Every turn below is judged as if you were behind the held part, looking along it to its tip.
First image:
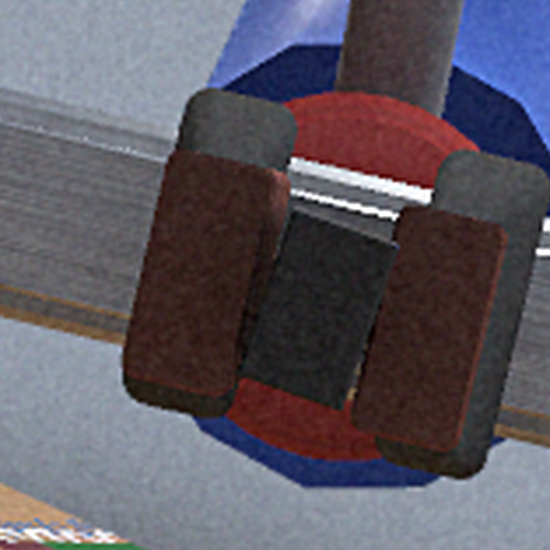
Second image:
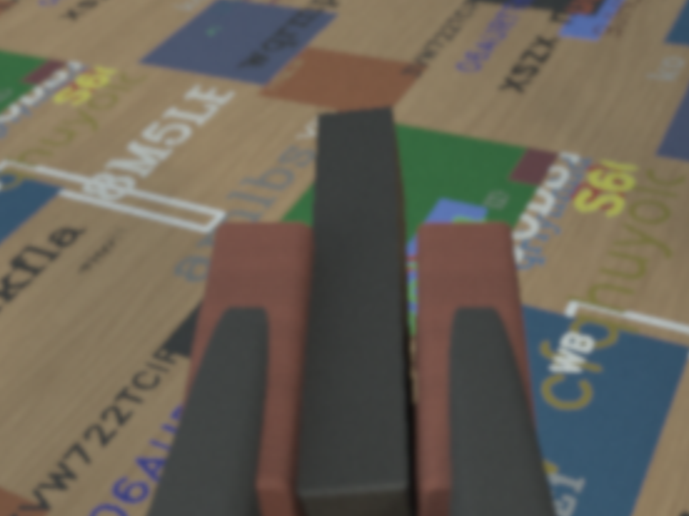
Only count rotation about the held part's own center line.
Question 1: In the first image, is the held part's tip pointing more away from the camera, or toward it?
Toward
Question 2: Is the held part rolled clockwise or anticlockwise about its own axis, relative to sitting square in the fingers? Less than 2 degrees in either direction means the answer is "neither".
Anticlockwise
